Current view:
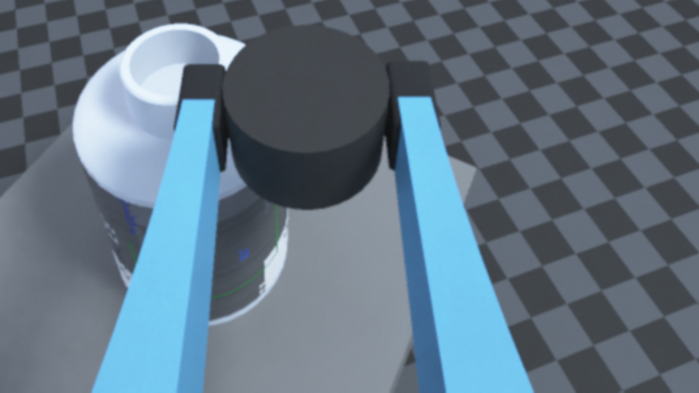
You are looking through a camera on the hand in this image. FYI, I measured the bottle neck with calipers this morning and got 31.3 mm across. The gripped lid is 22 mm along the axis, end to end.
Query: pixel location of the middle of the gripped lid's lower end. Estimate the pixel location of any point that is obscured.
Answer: (306, 143)

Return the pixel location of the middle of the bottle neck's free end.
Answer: (174, 60)

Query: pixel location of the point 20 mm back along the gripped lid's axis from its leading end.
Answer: (305, 88)

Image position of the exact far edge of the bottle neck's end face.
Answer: (175, 24)

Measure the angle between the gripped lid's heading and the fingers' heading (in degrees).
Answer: 90.0°

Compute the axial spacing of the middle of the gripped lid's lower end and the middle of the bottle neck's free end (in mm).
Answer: 9 mm

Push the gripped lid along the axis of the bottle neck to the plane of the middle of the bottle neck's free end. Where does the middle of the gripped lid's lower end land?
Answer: (305, 164)

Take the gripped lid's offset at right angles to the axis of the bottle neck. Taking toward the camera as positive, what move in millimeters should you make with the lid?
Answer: -39 mm

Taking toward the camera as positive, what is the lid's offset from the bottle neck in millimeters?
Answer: 39 mm

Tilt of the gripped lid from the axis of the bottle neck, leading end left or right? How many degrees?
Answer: Right, 2.1°

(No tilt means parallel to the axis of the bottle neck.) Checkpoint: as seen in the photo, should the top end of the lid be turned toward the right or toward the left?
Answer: right
